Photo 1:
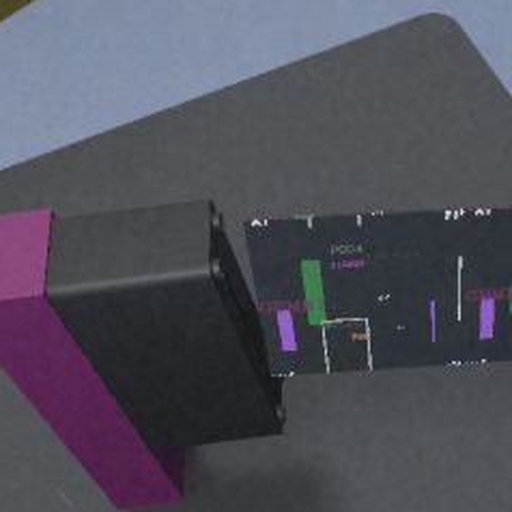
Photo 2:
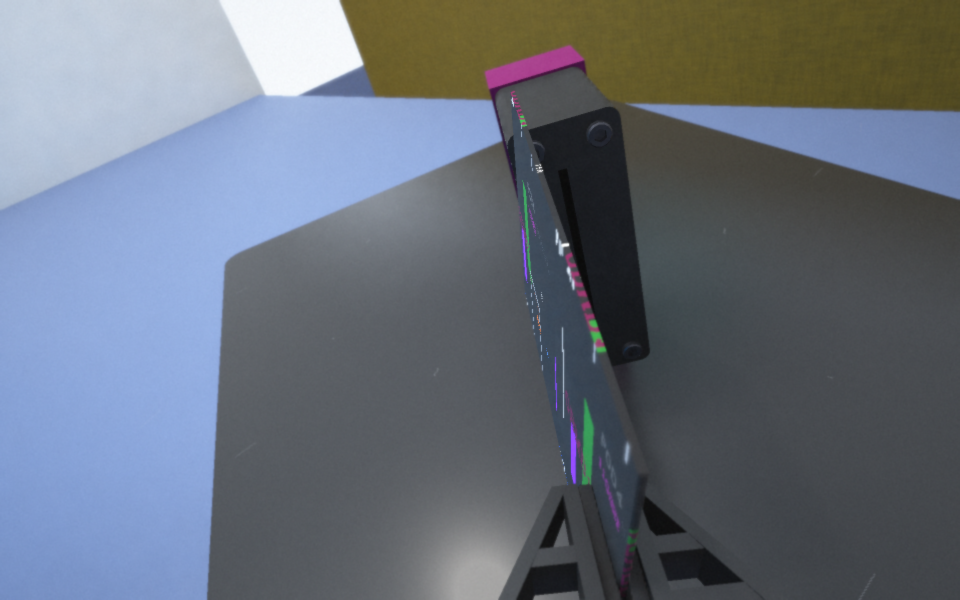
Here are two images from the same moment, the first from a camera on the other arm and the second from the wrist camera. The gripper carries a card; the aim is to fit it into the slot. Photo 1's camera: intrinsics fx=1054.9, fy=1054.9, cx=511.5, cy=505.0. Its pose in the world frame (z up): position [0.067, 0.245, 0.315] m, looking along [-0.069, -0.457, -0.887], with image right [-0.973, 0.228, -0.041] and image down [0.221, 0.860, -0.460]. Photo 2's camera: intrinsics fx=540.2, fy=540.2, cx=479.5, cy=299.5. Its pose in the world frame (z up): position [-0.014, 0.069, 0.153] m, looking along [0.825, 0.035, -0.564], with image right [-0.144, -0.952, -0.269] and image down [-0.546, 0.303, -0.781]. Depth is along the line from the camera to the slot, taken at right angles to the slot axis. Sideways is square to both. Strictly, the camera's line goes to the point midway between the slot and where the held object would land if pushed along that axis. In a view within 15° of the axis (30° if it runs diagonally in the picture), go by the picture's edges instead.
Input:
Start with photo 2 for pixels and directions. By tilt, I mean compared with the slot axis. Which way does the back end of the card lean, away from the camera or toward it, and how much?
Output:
Away from the camera, 6.6 degrees.

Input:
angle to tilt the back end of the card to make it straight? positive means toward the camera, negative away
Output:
+6.6°

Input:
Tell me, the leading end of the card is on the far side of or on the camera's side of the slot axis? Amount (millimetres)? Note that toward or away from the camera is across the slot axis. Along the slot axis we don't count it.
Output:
camera's side, 27 mm

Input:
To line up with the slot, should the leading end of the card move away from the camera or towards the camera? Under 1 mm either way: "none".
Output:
away

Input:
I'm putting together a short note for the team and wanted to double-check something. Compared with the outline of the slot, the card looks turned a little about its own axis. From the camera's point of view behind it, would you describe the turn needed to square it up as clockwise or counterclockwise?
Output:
Counterclockwise

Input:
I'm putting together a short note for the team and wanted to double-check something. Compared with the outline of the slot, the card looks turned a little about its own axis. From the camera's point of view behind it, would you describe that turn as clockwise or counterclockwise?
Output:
Clockwise
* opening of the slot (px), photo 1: (249, 330)
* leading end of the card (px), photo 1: (258, 303)
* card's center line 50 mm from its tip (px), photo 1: (447, 292)
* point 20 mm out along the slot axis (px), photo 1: (318, 321)
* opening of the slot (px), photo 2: (581, 262)
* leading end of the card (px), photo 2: (520, 205)
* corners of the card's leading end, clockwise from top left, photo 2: (510, 97), (514, 97), (527, 287), (524, 288)
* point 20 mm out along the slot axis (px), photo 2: (597, 305)
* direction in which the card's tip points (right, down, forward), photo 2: [-0.08, -0.66, 0.75]
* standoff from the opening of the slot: 9 mm
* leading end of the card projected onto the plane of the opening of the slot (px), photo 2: (516, 190)
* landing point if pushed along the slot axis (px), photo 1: (224, 308)
